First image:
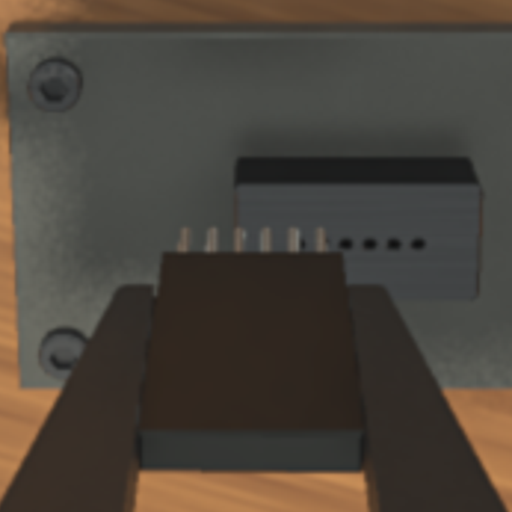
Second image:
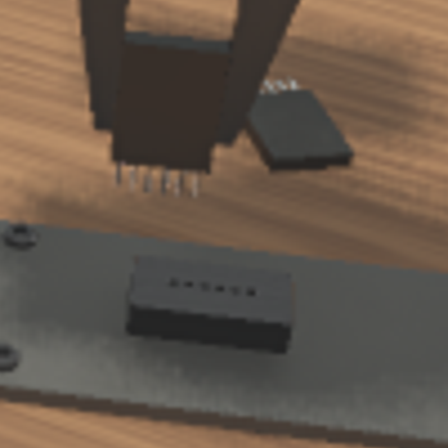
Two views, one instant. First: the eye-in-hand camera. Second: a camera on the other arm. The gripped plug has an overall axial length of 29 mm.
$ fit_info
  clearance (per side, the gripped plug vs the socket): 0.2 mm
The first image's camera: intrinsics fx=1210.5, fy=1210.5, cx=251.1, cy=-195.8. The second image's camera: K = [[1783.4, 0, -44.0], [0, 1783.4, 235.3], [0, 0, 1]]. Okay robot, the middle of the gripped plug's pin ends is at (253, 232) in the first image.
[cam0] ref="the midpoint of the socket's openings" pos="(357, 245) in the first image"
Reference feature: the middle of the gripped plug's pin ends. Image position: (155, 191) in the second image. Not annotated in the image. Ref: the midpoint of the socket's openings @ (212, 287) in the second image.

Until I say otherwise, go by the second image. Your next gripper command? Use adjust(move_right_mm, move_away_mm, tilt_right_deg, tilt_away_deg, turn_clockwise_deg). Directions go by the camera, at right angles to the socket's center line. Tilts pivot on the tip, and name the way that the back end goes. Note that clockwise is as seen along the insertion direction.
adjust(11.8, -7.5, 0, 1, 0)

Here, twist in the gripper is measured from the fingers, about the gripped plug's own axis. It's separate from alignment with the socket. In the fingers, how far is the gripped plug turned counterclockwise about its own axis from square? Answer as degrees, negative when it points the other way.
0
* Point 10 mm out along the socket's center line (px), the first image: (366, 301)
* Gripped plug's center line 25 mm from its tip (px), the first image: (251, 418)
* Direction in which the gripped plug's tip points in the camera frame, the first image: [0.01, -0.21, 0.98]
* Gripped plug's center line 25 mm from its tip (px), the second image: (174, 60)
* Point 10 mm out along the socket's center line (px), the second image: (221, 238)
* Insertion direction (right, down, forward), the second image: [-0.06, 0.80, 0.60]
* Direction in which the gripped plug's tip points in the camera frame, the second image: [-0.05, 0.79, 0.61]
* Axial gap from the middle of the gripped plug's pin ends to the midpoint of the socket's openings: 11.6 mm
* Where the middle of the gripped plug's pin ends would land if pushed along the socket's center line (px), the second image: (146, 248)
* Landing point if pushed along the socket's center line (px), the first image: (252, 172)

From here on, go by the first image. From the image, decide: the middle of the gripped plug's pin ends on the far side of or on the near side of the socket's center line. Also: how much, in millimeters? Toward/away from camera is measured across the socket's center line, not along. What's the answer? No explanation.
Near side, 9.3 mm

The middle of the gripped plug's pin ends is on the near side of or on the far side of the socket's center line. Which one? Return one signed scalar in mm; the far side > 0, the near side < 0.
-9.3
